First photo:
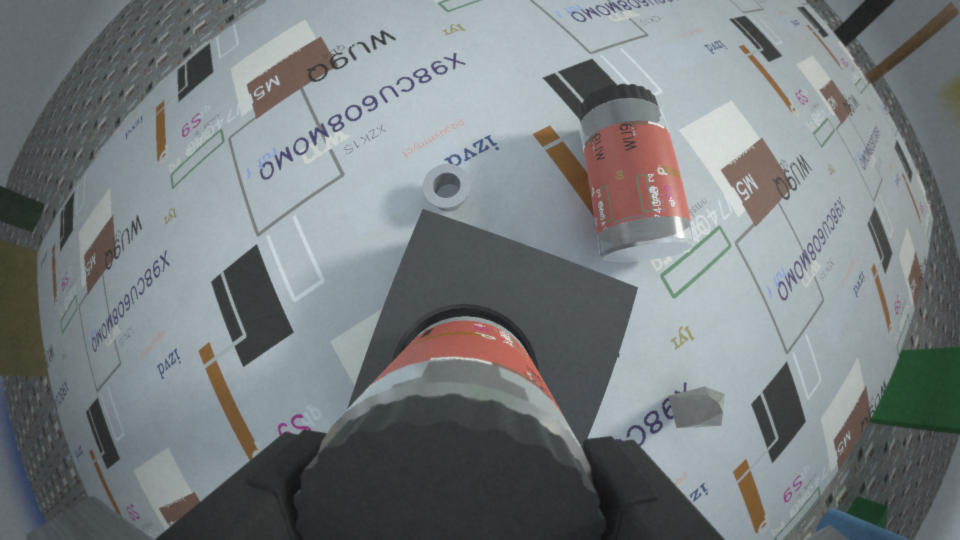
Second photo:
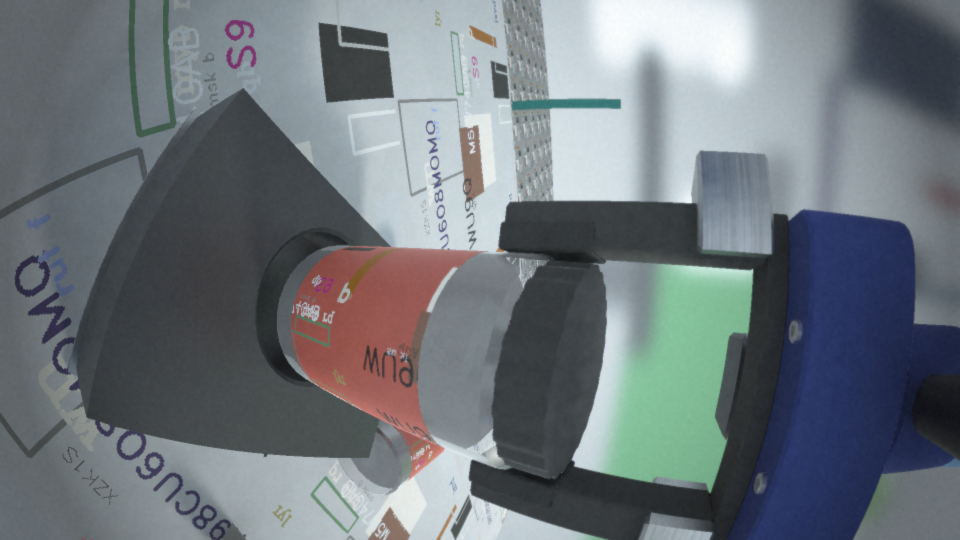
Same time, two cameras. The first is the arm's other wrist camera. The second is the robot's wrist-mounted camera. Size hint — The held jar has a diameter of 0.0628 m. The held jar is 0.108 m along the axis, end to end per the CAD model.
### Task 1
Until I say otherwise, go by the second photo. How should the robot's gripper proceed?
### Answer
Swing the held jar's rear end 9° further from the camera, pivoting on its leading end. Then slide it straight in.
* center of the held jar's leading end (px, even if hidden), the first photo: (466, 381)
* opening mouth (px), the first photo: (463, 378)
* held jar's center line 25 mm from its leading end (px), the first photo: (463, 401)
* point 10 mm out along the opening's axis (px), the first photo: (462, 381)
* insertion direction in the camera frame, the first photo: [0.00, 0.17, 0.99]
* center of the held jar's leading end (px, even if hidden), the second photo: (337, 316)
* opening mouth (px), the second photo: (322, 309)
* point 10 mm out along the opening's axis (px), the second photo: (336, 312)
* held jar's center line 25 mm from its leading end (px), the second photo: (373, 326)
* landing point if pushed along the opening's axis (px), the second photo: (321, 312)
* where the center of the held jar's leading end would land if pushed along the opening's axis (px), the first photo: (467, 378)

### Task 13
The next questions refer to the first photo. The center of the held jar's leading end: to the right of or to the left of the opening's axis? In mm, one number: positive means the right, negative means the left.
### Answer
1.6

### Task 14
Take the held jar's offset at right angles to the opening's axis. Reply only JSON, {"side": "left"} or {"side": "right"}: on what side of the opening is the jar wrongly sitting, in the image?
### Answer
{"side": "right"}
